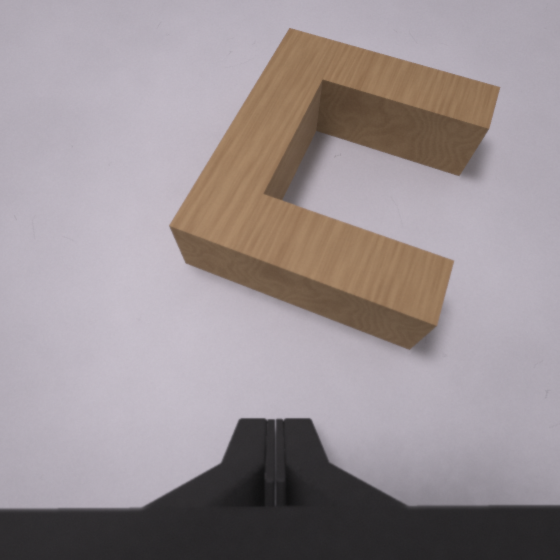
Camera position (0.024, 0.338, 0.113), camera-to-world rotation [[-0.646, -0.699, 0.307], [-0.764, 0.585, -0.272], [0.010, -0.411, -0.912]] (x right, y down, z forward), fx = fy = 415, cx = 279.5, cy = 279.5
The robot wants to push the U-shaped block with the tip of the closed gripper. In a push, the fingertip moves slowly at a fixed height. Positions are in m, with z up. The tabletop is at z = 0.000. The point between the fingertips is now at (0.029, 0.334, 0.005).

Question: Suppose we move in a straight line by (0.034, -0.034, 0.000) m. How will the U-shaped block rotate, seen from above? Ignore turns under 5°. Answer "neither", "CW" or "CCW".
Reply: neither

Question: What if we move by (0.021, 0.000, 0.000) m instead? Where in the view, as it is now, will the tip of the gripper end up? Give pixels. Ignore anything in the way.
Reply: (223, 373)
